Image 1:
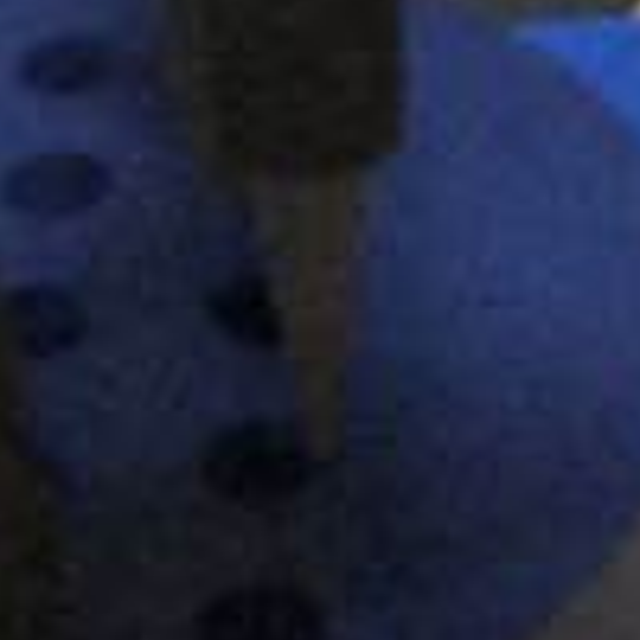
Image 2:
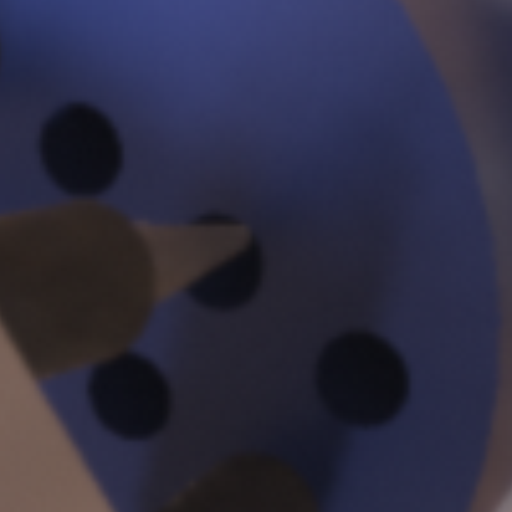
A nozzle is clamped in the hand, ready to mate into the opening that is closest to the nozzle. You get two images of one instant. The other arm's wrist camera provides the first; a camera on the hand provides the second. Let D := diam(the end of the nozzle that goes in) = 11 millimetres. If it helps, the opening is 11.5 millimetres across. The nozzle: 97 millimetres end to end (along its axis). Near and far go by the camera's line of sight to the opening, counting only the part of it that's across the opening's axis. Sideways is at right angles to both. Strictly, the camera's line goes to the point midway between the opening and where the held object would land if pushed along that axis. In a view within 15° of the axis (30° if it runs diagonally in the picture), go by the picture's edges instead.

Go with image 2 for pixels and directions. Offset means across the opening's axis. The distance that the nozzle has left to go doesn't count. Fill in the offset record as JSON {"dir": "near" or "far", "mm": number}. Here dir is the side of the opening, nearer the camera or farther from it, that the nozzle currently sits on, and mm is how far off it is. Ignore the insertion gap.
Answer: {"dir": "near", "mm": 5.4}

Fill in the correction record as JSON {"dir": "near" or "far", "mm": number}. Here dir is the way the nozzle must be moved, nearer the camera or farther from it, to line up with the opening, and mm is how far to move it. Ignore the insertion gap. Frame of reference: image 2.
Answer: {"dir": "far", "mm": 5.4}

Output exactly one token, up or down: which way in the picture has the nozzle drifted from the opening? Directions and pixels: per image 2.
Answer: up

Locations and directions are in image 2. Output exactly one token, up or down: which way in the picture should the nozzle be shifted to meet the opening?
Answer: down

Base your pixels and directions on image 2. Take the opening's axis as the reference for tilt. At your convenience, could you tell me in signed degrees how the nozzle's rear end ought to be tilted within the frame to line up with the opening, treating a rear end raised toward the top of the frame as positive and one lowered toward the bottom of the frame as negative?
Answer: -8°

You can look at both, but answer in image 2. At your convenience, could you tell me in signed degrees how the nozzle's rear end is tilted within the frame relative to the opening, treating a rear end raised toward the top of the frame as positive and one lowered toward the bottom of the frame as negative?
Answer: +8°
